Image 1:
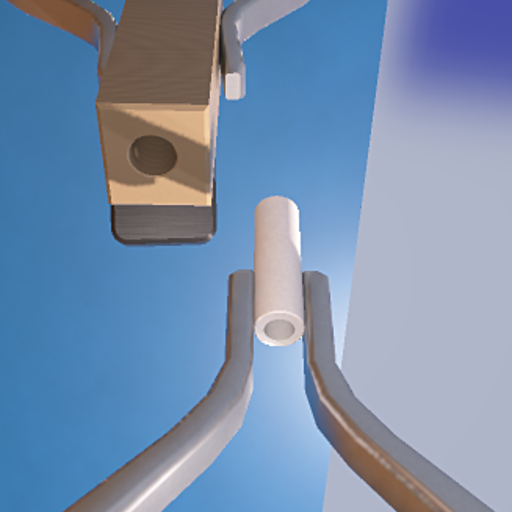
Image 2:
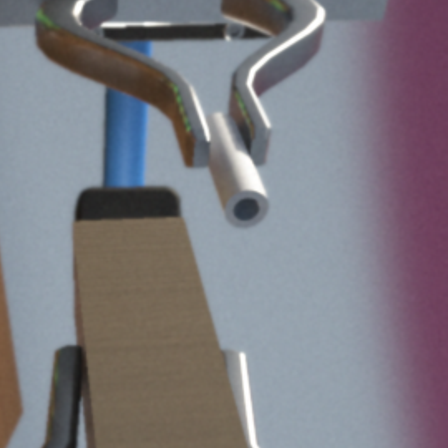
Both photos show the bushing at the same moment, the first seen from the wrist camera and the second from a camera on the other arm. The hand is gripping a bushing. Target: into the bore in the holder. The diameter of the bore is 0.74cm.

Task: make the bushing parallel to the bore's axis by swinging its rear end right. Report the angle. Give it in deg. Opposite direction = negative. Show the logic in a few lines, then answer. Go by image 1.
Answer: Tip at [276, 213]
20 mm back along its center line: [278, 301]
If it were straight, that would be at [278, 301]
The difference has a component of 0.4 px right
At about 7.08 px/mm, that's 0.4 / 7.08 = 0.1 mm
Its rear end leans asin(0.1 / 20) = 0° that way
So: 0

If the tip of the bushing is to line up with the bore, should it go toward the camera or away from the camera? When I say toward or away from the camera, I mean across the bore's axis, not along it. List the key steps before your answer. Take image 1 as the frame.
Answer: Tip at [276, 213], bore at [152, 157]
Gap along the axis ≈ 3.0 mm
Pushed straight in, it lands at [276, 202]
Its miss has a component of 35.5 px away from the camera
Scale that way ≈ 5.15 px/mm
Offset = 35.5 / 5.15 = 6.9 mm
So: Toward

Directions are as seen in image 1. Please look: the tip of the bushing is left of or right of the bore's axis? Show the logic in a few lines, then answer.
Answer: Tip at [276, 213], bore at [152, 157]
Gap along the axis ≈ 3.0 mm
Pushed straight in, it lands at [276, 202]
Its miss has a component of 126.3 px right
Scale that way ≈ 6.32 px/mm
Offset = 126.3 / 6.32 = 20.0 mm
So: Right

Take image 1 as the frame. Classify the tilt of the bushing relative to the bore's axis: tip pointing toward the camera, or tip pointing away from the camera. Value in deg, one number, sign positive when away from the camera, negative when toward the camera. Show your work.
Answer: Tip at [276, 213]
20 mm back along its center line: [278, 301]
If it were straight, that would be at [278, 301]
The difference has a component of 0.2 px toward the camera
At about 5.11 px/mm, that's 0.2 / 5.11 = 0.0 mm
Its rear end leans asin(0.0 / 20) = 0° that way
So: 0

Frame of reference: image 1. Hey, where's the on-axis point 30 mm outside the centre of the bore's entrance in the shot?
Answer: [128, 291]

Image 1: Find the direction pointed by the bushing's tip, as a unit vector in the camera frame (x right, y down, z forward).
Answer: [0.00, -0.68, 0.74]

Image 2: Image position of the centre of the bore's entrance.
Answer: [123, 269]

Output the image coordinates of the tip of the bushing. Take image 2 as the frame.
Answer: [246, 209]

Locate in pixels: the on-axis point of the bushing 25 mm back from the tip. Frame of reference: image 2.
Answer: [217, 131]

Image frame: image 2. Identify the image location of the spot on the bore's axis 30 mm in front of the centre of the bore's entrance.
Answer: [106, 170]

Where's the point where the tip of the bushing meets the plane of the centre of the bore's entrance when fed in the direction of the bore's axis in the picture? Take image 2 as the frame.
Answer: [250, 220]

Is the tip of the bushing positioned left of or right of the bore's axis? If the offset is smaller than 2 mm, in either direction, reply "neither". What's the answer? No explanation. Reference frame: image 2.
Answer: Right

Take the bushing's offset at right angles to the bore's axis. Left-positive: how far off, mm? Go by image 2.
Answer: -21.0 mm
